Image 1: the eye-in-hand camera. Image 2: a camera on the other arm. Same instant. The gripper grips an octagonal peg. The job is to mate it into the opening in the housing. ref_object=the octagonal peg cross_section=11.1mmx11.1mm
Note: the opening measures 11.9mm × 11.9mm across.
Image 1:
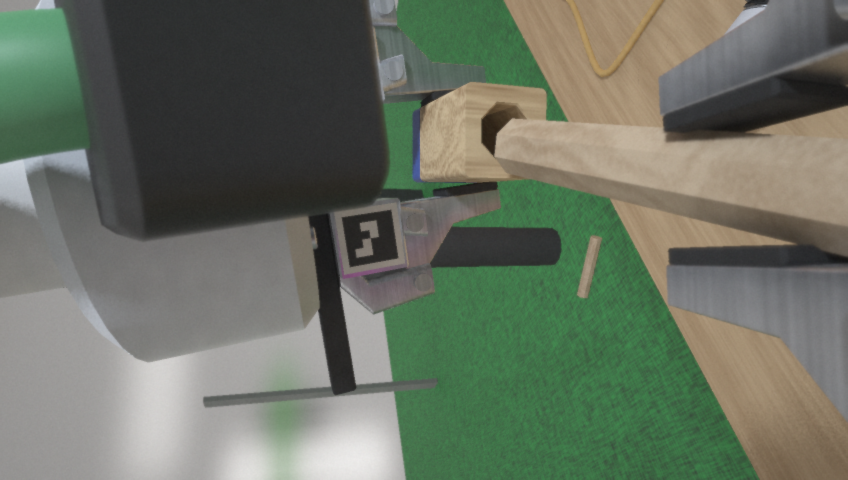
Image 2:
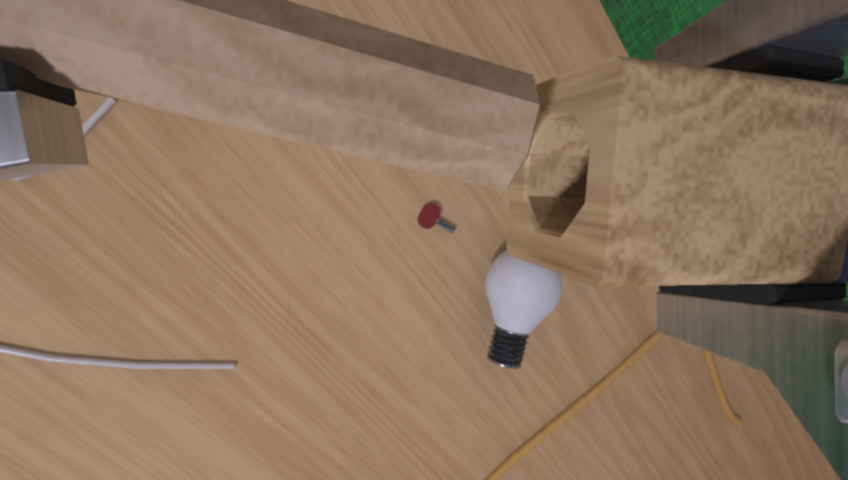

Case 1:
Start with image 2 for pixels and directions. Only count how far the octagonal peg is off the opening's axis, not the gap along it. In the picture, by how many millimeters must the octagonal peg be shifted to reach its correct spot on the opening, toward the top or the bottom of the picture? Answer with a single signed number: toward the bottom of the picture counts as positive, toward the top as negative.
+3.7 mm
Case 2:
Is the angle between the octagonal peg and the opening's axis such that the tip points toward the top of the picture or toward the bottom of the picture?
down
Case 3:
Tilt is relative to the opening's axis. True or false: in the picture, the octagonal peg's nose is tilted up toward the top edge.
False
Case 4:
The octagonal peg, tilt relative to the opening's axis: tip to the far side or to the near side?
near side
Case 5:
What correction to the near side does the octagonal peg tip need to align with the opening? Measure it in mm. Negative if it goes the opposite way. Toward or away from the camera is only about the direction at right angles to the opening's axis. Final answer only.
0.0
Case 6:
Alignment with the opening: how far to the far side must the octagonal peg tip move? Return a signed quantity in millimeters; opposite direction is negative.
0.0
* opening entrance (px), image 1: x=506, y=132
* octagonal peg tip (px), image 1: x=517, y=146
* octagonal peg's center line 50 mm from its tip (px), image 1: x=759, y=182
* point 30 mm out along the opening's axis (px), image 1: x=602, y=107
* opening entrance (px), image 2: x=552, y=174
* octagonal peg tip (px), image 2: x=512, y=135
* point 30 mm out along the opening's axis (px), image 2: x=247, y=158
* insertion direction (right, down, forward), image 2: [0.97, 0.01, 0.26]
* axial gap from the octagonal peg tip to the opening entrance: 4.9 mm
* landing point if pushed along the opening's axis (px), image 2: x=556, y=138
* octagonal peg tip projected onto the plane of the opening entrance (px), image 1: x=505, y=148
